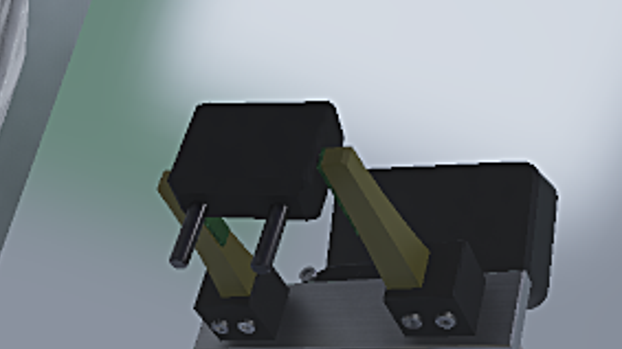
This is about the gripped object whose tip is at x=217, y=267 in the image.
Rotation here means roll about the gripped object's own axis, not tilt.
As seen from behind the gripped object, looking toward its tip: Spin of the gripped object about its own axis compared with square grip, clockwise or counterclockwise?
Counterclockwise
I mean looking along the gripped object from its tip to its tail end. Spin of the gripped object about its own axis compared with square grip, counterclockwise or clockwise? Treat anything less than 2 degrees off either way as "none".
Clockwise
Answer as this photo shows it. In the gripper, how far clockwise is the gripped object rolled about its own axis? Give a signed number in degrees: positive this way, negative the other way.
10
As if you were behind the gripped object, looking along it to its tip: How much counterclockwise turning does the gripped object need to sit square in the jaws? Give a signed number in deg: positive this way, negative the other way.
-10
